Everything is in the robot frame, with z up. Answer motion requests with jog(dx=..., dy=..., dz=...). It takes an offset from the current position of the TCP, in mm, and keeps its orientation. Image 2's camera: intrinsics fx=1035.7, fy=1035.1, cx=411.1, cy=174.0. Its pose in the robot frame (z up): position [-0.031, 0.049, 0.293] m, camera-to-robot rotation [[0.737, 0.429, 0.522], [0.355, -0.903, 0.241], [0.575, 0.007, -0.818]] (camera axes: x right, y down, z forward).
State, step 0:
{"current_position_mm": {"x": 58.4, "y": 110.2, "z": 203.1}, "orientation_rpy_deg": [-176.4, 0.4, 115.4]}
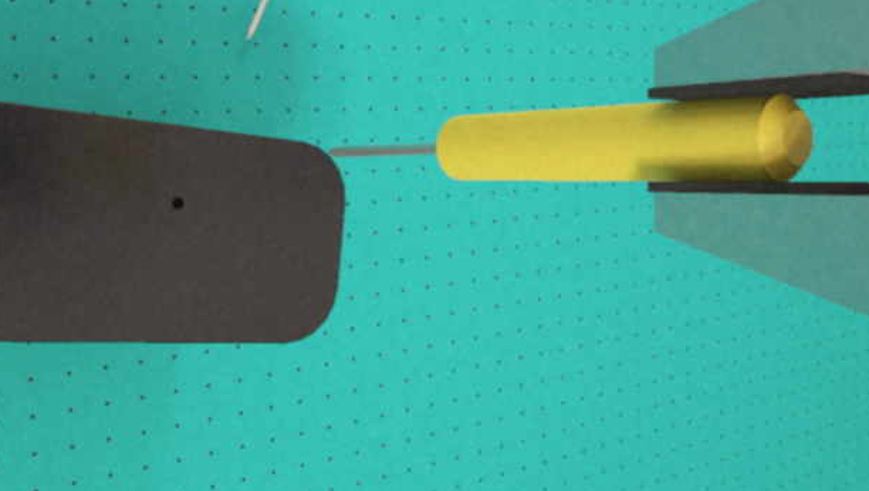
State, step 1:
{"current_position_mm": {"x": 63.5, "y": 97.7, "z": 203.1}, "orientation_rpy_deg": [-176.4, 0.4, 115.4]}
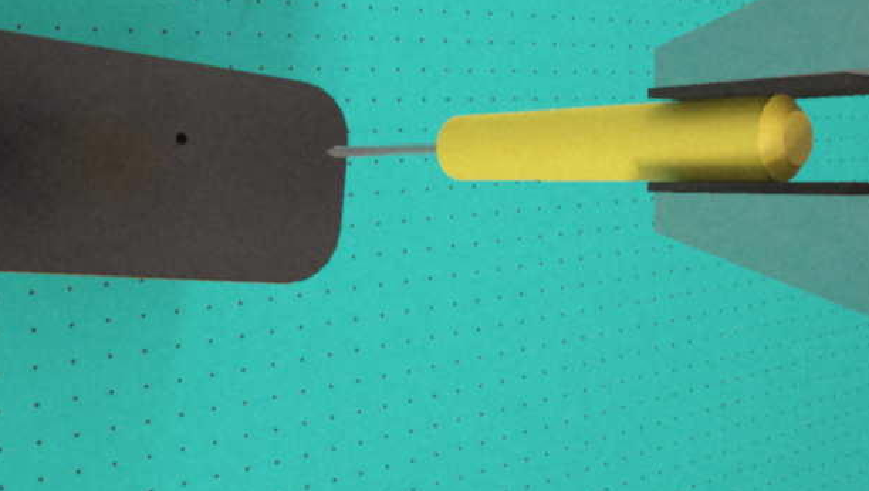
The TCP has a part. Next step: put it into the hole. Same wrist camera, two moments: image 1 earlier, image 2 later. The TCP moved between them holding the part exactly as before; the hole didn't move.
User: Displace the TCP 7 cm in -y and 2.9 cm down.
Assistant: jog(dx=0.0, dy=-70.0, dz=-29.0)
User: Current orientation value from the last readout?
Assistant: [-176.4, 0.4, 115.4]
